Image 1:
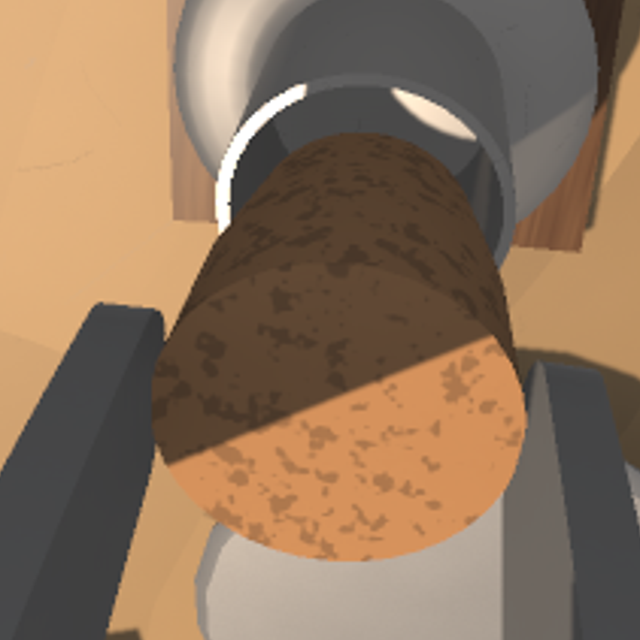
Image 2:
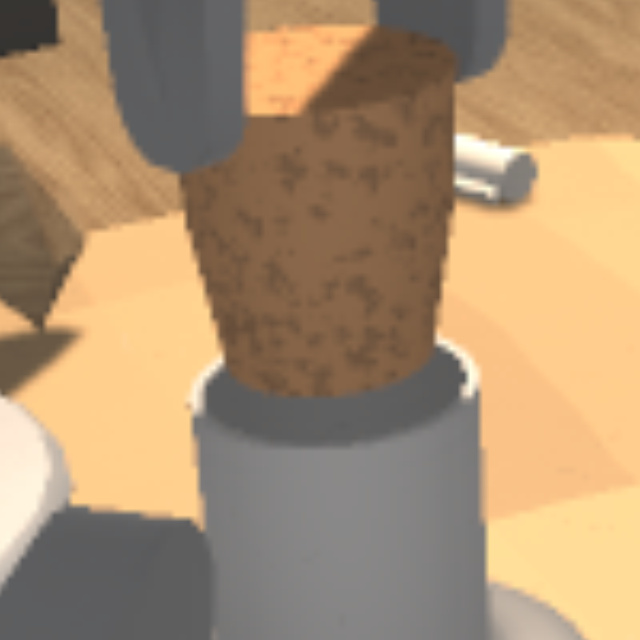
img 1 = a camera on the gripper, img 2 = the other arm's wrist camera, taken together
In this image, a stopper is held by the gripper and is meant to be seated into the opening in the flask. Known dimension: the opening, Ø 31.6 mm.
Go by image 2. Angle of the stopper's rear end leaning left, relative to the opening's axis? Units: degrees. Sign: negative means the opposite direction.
0
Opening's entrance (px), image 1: [365, 213]
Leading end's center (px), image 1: [362, 232]
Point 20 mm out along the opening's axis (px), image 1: [352, 304]
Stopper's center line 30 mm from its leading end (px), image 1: [340, 390]
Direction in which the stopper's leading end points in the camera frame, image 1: [0.06, -0.65, 0.76]
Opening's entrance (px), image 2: [333, 383]
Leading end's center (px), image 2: [329, 351]
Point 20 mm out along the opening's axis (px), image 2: [322, 227]
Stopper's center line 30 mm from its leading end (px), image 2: [313, 111]
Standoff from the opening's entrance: 4.0 mm
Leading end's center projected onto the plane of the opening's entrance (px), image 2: [331, 382]
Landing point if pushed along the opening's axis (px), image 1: [364, 216]
